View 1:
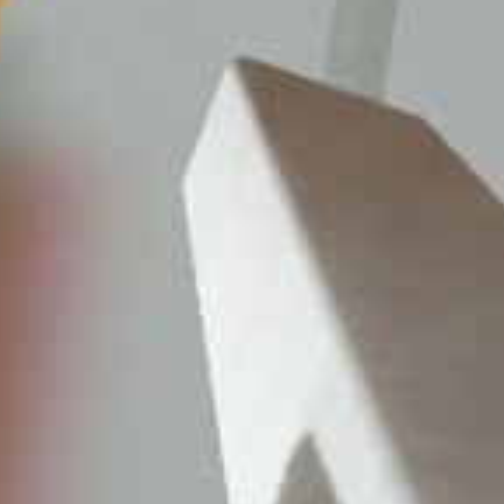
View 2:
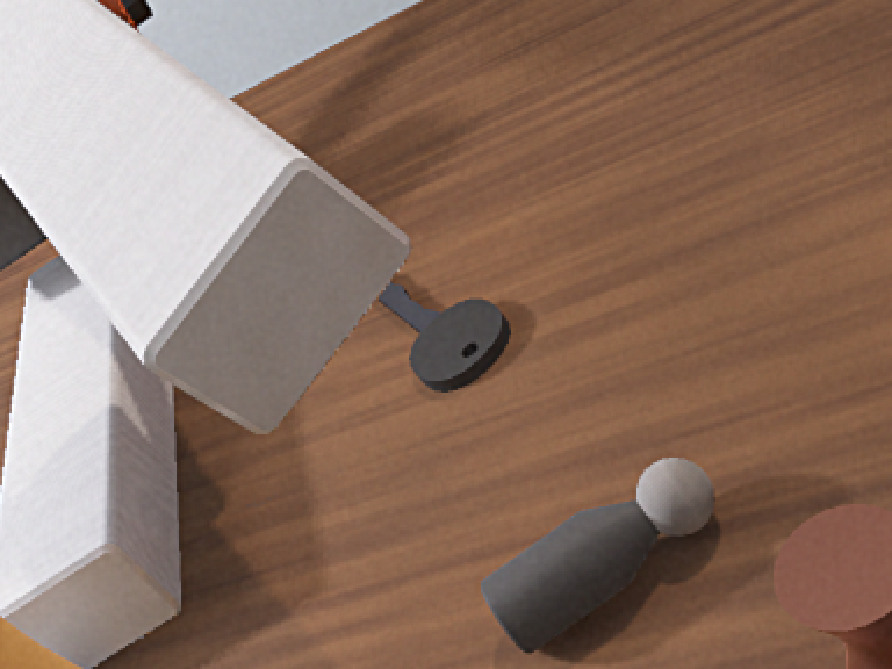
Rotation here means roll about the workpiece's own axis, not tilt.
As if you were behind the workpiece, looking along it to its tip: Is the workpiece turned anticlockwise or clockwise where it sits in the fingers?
clockwise

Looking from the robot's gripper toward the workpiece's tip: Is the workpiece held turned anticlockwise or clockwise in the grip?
clockwise

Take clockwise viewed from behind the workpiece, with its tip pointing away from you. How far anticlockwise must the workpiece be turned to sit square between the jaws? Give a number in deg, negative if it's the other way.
19

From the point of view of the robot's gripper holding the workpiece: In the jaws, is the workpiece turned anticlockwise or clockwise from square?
clockwise
